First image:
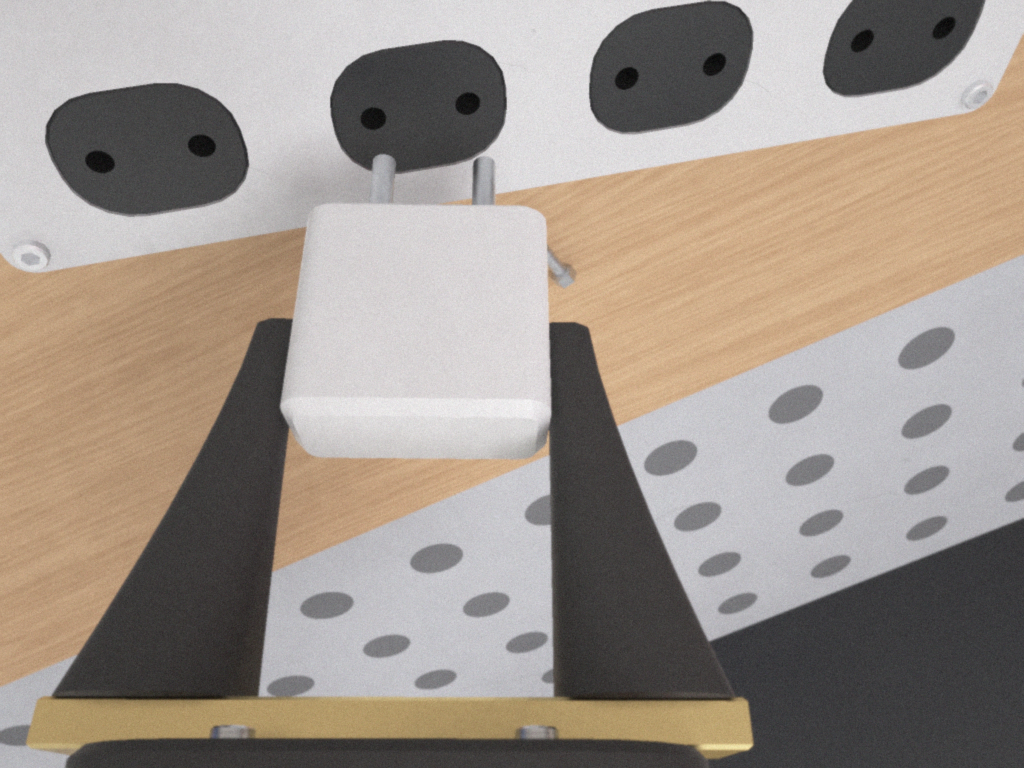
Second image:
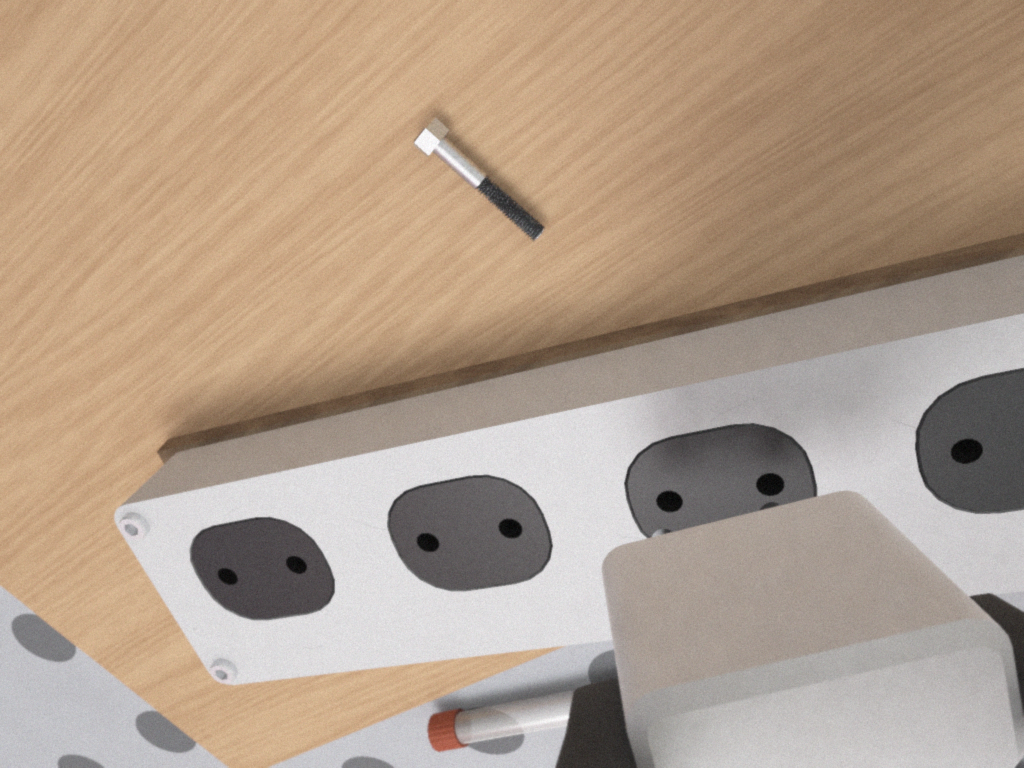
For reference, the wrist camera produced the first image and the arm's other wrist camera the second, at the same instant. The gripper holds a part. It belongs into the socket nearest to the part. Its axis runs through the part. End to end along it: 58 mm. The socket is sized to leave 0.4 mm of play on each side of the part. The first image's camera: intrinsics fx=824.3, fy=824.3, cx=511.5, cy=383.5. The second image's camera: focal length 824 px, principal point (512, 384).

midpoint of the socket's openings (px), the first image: (420, 111)
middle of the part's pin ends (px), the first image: (434, 161)
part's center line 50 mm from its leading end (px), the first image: (421, 393)
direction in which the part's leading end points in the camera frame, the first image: [0.00, -0.88, 0.47]
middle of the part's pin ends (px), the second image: (716, 526)
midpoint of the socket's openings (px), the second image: (718, 493)
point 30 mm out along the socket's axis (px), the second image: (723, 600)
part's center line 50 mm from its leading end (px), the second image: (807, 700)
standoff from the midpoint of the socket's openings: 1.35 cm
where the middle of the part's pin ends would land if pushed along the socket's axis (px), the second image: (715, 483)
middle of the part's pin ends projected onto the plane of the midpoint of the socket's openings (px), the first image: (423, 121)
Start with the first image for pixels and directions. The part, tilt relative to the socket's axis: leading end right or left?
right
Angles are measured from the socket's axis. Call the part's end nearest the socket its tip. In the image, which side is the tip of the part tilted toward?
Right
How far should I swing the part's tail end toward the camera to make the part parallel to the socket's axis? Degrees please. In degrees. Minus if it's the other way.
+8
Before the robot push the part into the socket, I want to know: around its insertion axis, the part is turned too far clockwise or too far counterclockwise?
Too far clockwise
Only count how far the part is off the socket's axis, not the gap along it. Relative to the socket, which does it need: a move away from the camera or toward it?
toward
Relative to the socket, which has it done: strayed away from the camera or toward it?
away
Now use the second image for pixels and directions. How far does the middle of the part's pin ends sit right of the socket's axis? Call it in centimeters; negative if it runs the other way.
-0.06
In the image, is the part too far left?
Yes
